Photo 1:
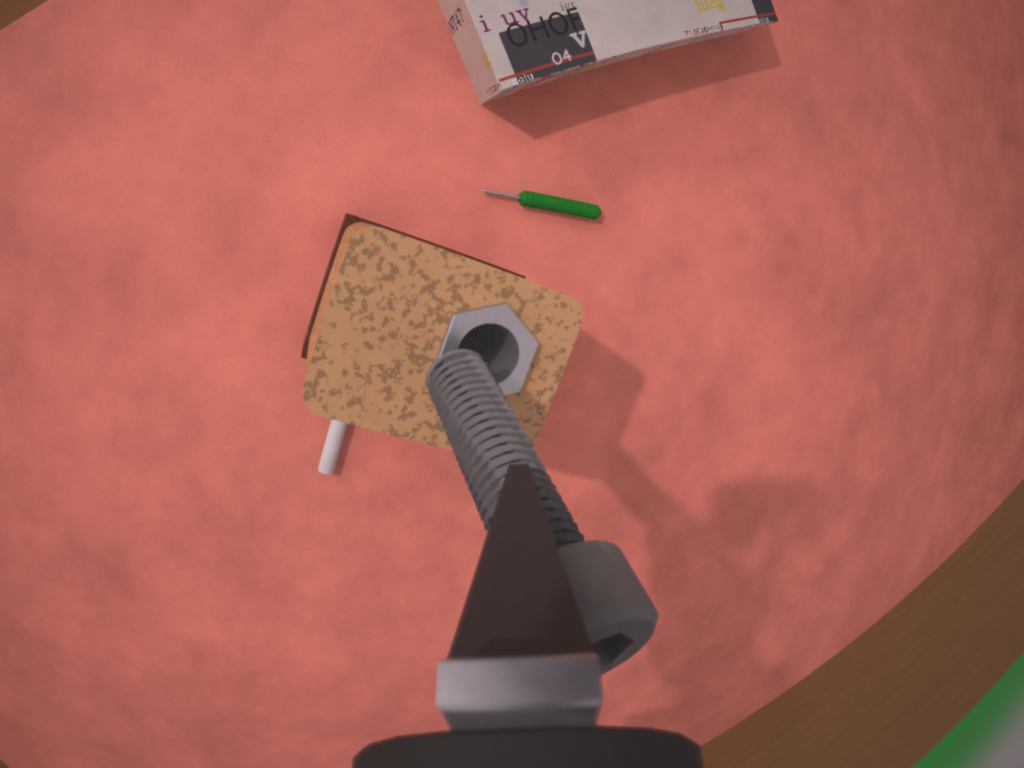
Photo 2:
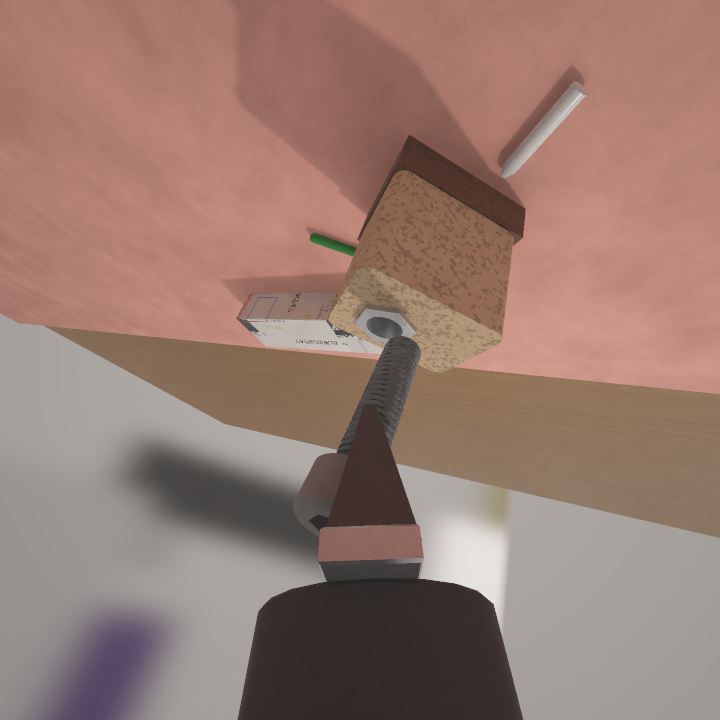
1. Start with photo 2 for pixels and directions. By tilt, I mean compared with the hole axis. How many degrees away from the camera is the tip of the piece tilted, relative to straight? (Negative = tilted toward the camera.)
20°
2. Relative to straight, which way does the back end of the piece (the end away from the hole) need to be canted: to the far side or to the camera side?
Far side
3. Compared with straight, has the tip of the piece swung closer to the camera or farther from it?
farther
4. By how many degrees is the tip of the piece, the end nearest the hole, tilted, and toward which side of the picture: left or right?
5° to the right
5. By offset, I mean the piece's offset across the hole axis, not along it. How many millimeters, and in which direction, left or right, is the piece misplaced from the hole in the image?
13.2 mm, right
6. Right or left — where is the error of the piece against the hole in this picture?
Right
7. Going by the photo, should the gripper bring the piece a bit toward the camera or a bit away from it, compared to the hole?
A bit away from the camera, 2.9 mm.
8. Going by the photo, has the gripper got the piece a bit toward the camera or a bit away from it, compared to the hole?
A bit toward the camera, 2.9 mm.
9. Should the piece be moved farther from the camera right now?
Yes
